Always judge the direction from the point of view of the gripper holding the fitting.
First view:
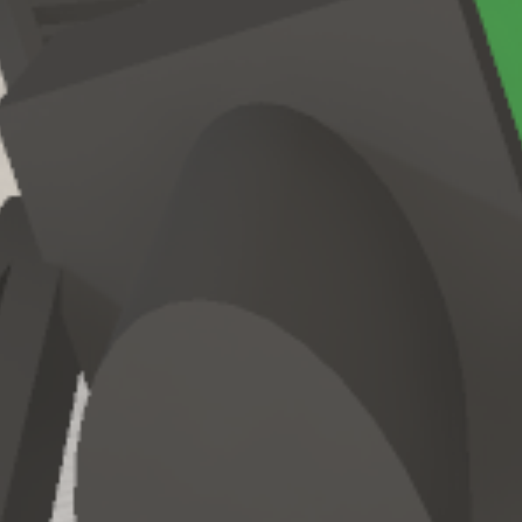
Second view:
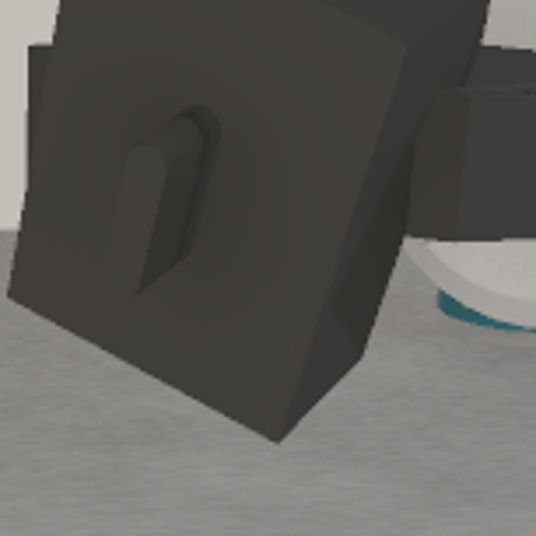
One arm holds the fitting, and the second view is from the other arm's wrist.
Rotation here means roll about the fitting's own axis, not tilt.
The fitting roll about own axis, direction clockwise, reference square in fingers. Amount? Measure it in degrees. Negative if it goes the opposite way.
-19

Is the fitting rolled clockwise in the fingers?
No
